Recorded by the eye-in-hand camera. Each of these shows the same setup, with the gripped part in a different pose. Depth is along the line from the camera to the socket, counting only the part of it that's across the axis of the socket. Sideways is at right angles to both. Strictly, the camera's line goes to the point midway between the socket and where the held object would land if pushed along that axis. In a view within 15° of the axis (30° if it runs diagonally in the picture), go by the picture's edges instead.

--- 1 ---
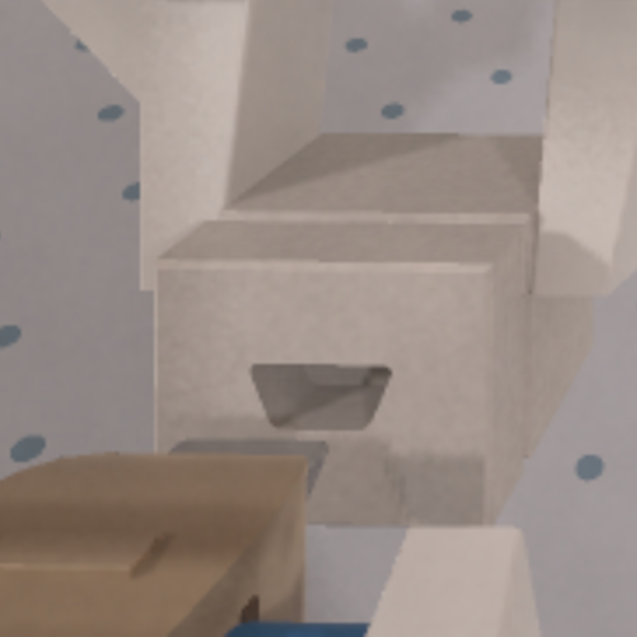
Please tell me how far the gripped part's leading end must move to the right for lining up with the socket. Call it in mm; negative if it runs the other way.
0
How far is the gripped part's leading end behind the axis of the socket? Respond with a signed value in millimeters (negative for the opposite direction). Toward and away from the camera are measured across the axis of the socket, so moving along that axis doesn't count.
0
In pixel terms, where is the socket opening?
(320, 397)
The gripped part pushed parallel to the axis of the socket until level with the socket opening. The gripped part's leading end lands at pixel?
(320, 397)

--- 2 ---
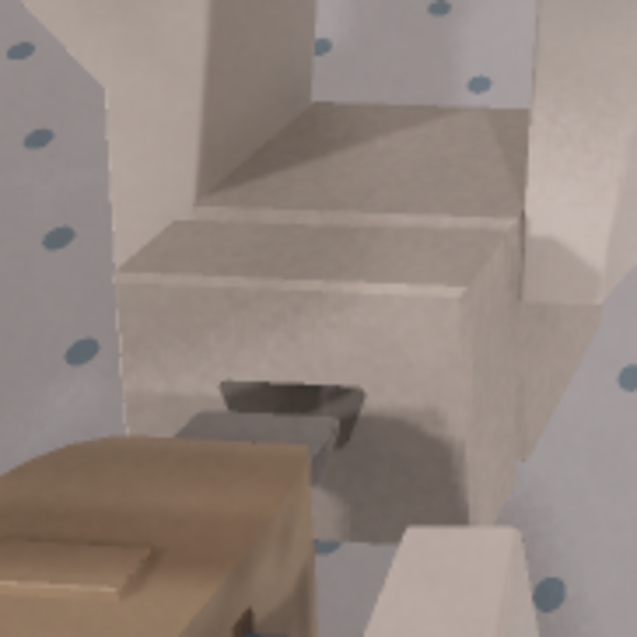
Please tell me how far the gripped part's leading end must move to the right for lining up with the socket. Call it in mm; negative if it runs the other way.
0
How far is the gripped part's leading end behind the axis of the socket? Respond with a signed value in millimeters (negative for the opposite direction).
0
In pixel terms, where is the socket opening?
(293, 415)
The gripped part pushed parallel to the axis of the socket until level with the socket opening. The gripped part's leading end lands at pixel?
(293, 415)

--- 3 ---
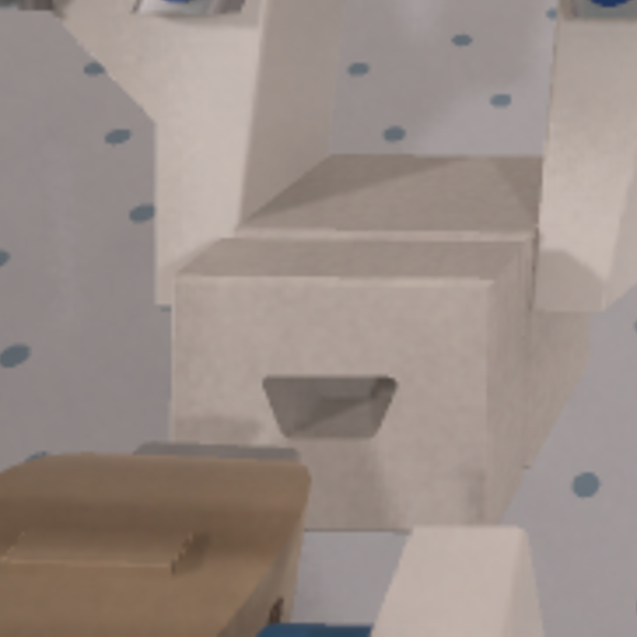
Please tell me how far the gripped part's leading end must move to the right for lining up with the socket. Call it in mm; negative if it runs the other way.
2
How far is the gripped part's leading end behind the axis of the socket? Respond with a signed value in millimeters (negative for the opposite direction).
-1
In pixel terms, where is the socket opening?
(329, 407)
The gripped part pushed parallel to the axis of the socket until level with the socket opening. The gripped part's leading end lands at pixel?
(318, 368)

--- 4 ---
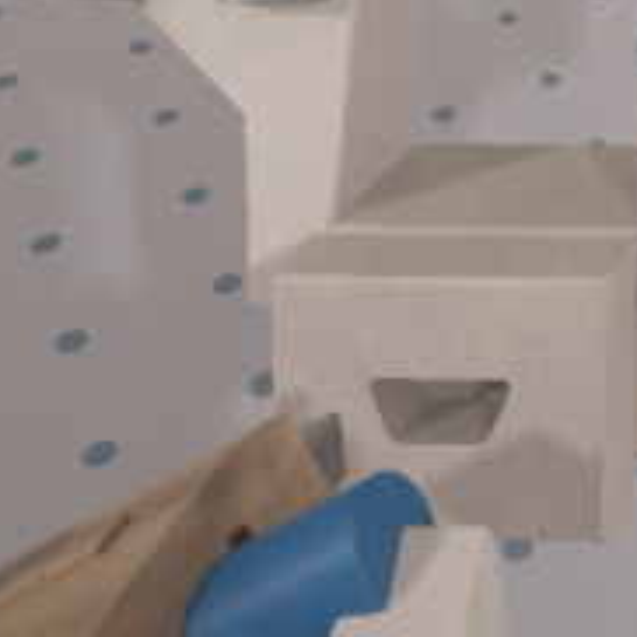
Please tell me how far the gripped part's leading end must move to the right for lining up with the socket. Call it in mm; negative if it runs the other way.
5
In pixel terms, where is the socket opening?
(439, 411)
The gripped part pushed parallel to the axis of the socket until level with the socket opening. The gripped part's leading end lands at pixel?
(353, 392)

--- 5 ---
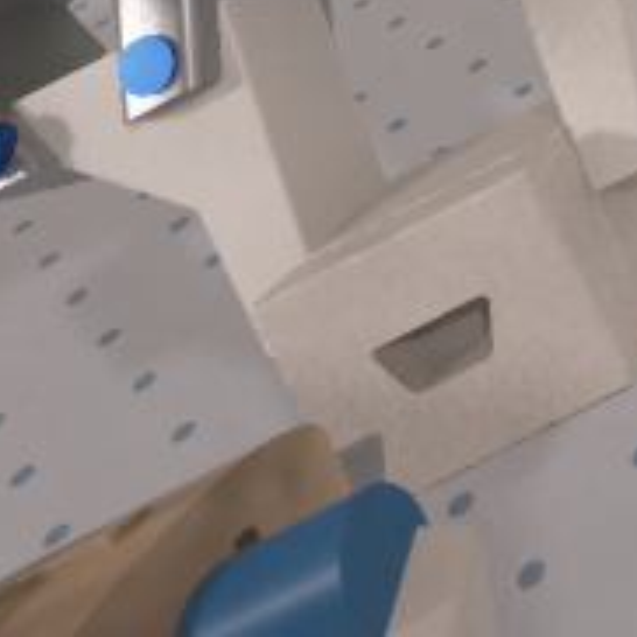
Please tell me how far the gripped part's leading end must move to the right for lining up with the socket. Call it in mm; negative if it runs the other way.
0
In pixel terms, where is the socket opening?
(440, 349)
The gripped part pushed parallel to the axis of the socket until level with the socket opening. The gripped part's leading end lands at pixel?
(440, 349)

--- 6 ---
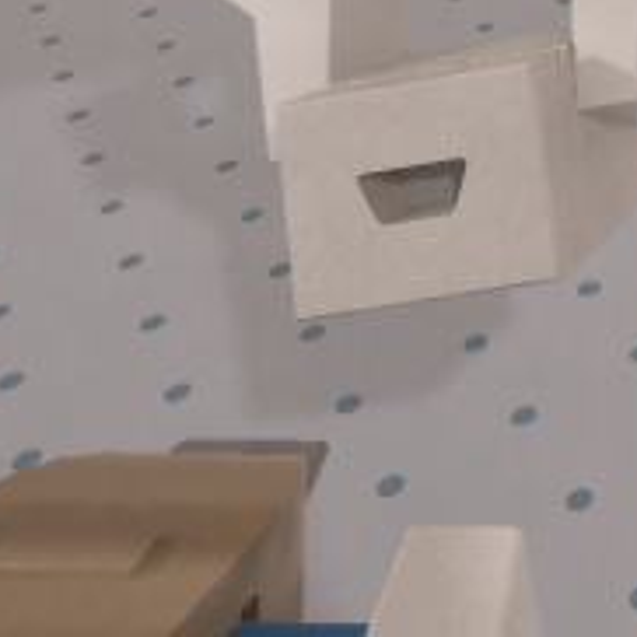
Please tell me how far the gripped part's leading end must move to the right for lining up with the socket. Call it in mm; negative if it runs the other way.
-5
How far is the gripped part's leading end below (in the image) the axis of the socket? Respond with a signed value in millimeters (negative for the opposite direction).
8
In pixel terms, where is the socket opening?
(414, 192)
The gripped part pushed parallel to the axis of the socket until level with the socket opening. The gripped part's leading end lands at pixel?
(469, 297)

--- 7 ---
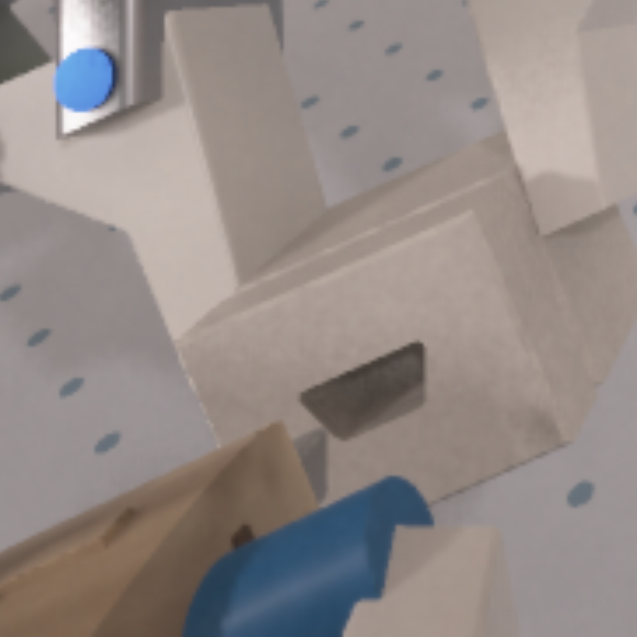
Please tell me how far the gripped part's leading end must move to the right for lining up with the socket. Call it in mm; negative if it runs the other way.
1
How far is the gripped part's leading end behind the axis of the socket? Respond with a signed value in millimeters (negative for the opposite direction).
0
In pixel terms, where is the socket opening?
(371, 395)
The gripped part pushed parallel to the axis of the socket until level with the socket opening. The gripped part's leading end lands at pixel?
(360, 379)

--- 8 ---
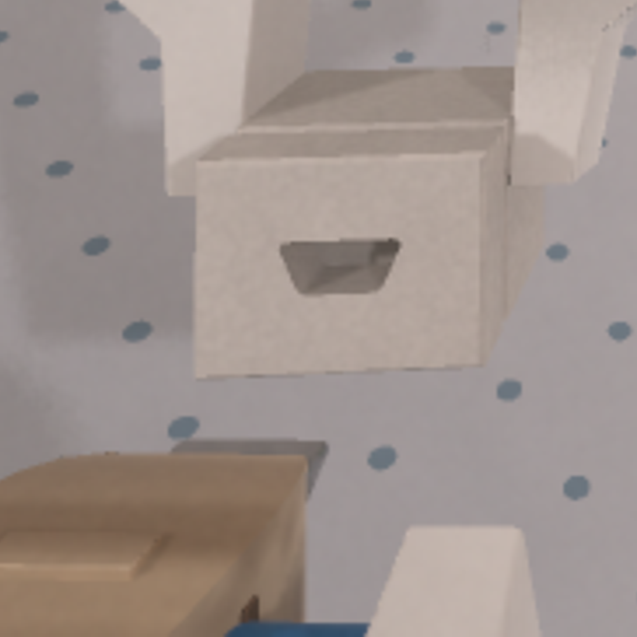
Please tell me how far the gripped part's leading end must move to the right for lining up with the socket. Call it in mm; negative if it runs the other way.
-5
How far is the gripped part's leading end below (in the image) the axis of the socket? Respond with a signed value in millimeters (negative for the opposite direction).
-1
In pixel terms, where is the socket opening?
(339, 267)
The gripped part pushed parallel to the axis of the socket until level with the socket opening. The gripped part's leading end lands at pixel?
(404, 258)
